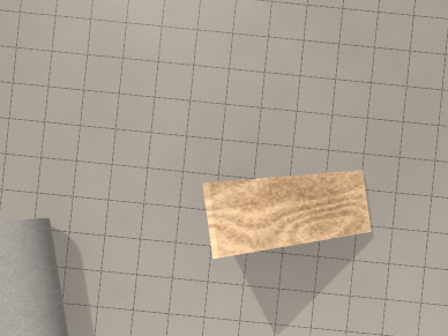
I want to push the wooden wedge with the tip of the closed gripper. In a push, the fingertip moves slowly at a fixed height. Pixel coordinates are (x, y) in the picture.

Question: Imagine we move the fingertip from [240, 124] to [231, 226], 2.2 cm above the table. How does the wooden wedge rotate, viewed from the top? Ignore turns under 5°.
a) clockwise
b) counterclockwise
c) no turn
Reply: b
